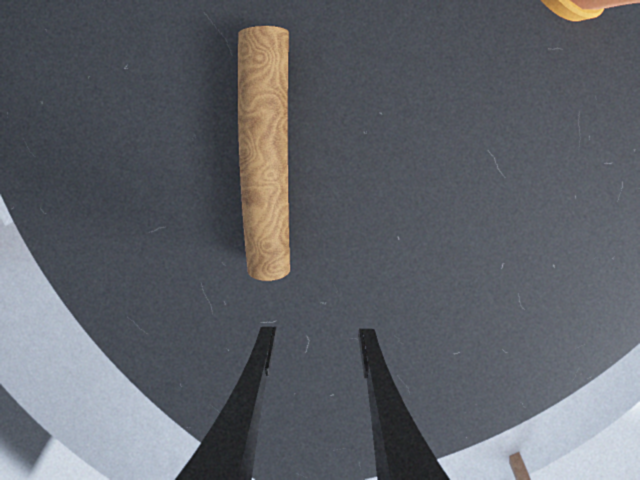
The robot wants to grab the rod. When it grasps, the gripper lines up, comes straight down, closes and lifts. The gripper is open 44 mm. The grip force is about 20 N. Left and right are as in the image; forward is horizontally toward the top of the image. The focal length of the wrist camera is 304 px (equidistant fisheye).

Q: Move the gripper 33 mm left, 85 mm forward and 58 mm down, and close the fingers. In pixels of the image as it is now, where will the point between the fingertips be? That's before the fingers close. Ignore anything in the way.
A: (264, 154)

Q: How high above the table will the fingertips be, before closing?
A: 12 mm

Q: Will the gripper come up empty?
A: No.
